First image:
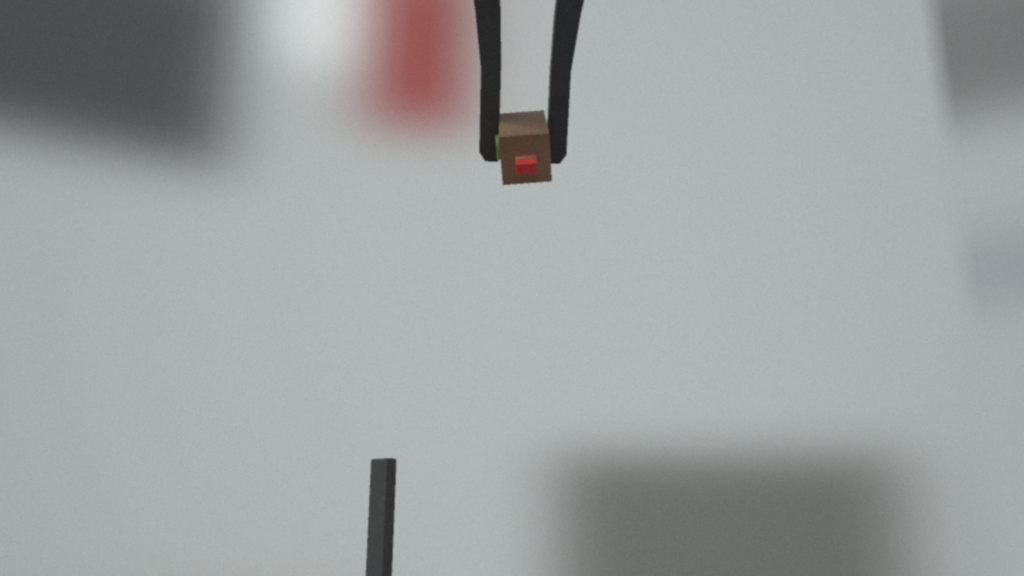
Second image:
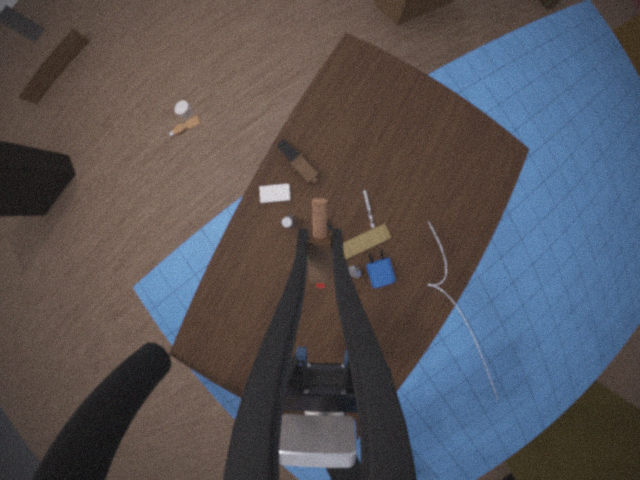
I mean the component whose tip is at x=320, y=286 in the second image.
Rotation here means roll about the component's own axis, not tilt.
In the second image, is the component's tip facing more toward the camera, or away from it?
away
